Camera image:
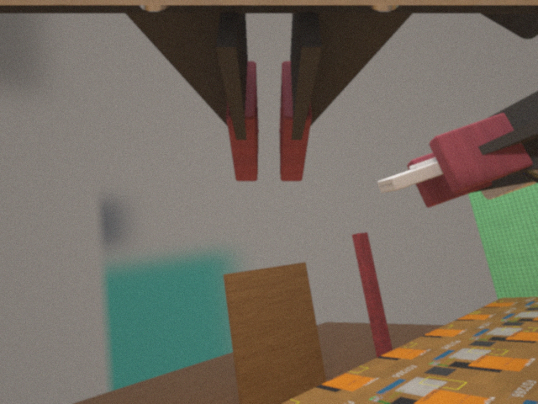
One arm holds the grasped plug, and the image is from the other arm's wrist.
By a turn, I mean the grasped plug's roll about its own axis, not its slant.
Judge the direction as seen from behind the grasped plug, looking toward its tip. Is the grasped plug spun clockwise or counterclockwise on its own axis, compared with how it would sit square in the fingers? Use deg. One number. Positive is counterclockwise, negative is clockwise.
13
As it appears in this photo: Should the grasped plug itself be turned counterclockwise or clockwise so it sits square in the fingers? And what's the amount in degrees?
13 degrees counterclockwise
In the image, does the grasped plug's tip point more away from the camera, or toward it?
toward
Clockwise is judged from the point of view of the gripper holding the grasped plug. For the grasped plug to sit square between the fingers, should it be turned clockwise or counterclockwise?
clockwise
